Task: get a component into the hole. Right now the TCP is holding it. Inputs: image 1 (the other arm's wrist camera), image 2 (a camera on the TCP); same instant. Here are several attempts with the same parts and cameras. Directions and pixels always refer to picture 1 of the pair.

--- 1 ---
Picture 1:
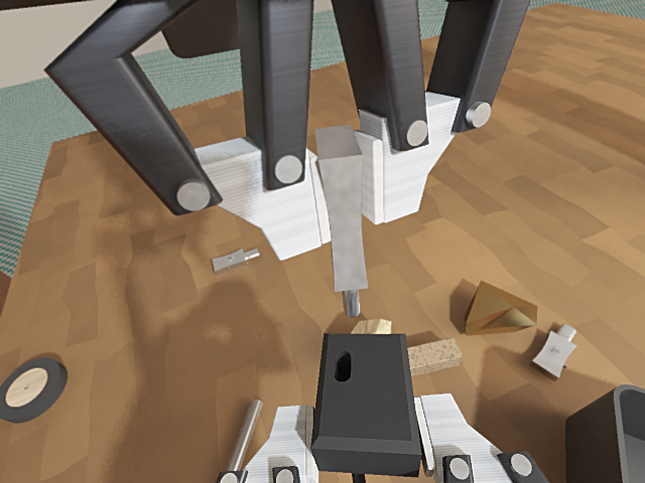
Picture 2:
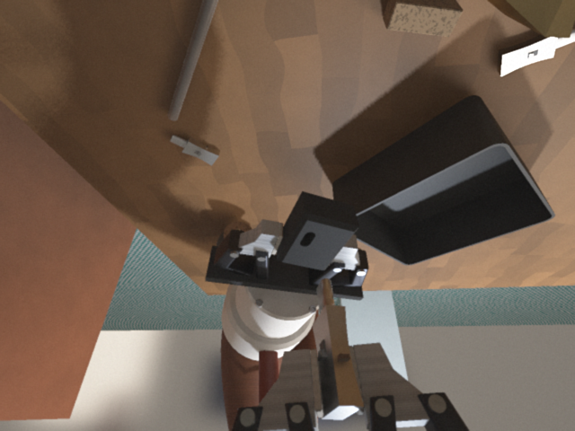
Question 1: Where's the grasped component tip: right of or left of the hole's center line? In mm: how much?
right, 4.4 mm
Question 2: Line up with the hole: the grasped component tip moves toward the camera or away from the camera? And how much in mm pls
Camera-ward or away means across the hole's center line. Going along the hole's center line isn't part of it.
toward, 1.7 mm

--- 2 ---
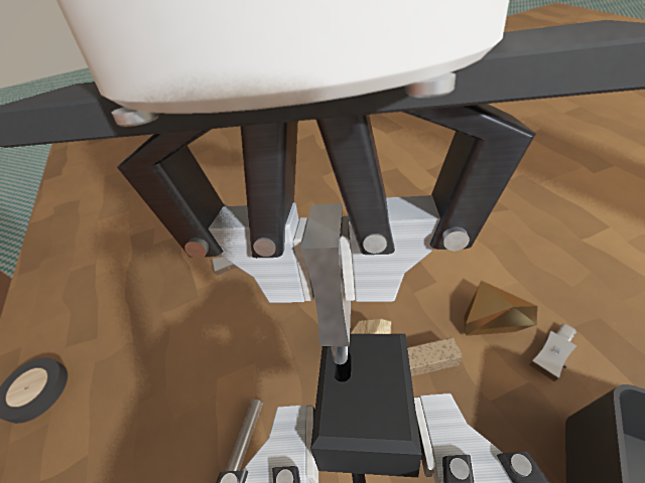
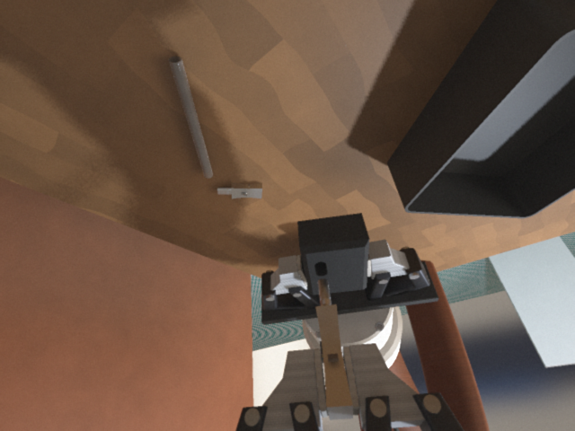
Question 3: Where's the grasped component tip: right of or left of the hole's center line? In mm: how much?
0.0 mm
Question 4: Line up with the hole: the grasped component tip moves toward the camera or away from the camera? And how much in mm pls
0.0 mm

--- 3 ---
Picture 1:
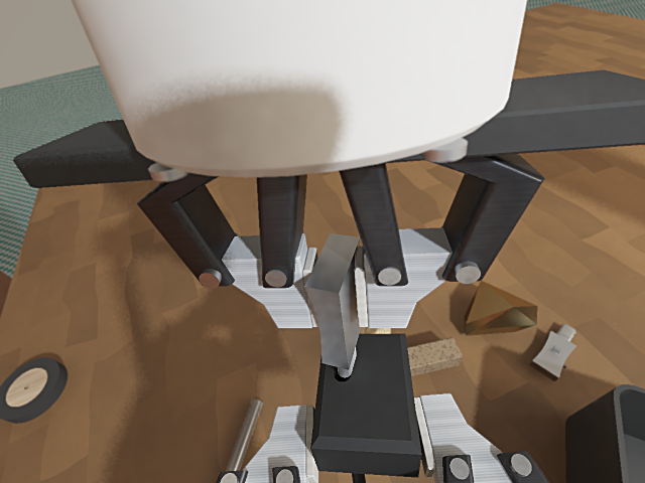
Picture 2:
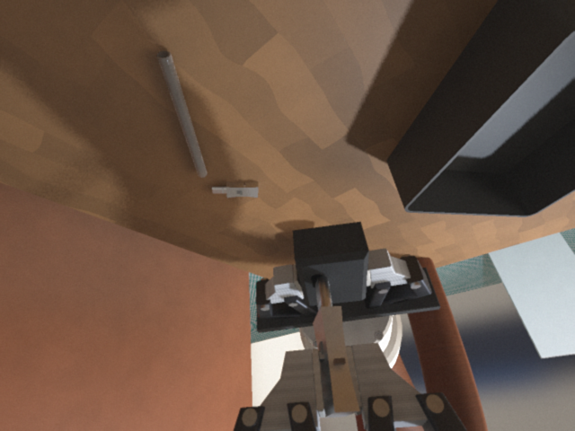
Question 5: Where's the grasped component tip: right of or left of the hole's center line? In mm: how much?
right, 1.6 mm
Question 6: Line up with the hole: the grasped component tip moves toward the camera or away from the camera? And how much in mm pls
toward, 0.3 mm

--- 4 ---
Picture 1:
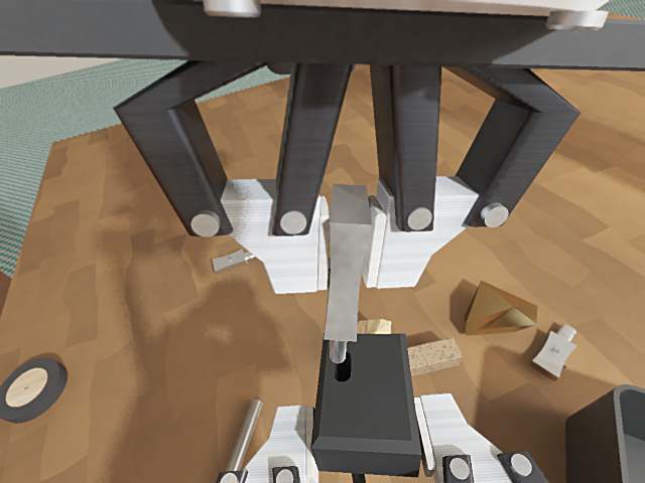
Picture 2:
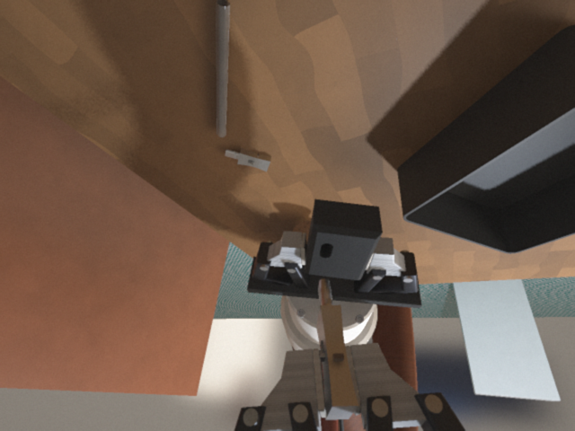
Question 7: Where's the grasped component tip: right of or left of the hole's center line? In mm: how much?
left, 0.8 mm
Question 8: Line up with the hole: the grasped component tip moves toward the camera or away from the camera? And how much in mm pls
away, 4.2 mm
